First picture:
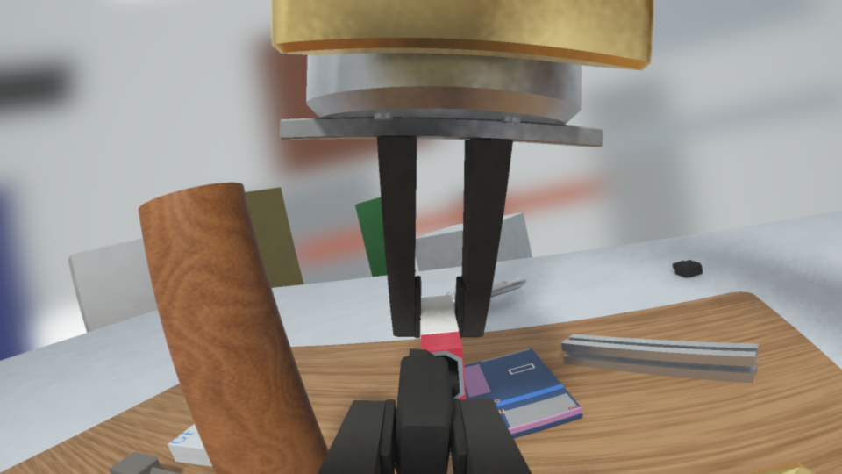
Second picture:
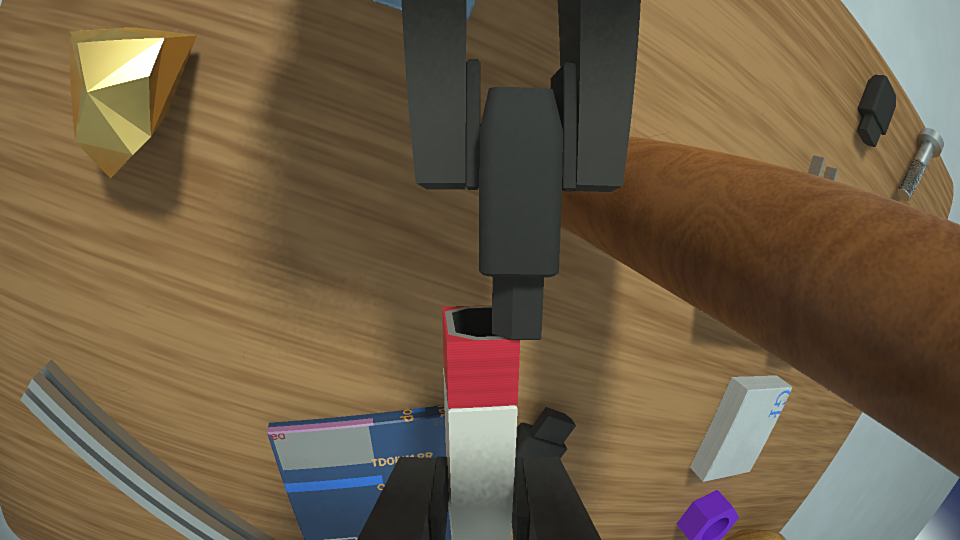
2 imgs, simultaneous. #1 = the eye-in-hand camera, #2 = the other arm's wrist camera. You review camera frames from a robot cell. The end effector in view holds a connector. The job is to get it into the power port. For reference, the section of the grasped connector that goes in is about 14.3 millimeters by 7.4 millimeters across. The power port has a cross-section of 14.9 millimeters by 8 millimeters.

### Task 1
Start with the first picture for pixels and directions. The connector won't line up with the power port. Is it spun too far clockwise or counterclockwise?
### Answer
It's spun 8° too far clockwise.
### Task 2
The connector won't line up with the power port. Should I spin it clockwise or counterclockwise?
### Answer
Spin it 8° counterclockwise.
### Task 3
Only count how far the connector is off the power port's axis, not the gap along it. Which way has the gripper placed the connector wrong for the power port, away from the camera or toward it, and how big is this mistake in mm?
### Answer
Toward the camera, 2.6 mm.
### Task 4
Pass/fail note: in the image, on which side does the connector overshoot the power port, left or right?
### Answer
Left
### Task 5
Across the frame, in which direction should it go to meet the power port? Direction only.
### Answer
right
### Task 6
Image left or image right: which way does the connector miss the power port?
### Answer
Image left
